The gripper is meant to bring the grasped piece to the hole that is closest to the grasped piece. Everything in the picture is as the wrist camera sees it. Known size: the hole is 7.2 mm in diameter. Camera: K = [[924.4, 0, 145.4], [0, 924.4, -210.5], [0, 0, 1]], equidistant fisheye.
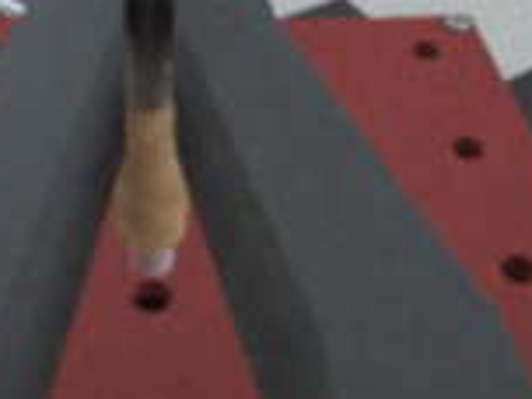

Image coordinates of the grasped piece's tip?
(151, 261)
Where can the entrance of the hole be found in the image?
(151, 295)
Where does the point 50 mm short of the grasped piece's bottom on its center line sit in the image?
(147, 19)
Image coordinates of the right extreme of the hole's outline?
(172, 297)
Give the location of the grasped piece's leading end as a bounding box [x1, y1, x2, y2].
[131, 245, 172, 277]
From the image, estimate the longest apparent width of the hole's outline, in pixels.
42 px
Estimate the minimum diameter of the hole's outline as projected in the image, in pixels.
32 px
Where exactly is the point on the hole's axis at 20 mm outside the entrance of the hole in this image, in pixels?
(156, 222)
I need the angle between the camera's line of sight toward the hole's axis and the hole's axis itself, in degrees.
36 degrees
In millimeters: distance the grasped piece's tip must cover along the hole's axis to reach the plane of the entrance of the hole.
12.4 mm
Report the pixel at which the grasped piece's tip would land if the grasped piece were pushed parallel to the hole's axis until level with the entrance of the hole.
(148, 304)
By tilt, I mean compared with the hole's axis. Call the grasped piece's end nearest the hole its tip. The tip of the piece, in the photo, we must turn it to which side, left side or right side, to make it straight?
left
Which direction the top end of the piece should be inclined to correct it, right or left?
It should be inclined to the right.
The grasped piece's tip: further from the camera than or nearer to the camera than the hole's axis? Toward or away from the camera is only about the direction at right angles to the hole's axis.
nearer
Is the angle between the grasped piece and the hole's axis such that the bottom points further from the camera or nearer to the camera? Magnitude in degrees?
further, 1 degree
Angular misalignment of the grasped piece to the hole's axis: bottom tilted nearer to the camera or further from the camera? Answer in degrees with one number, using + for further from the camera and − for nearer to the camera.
1
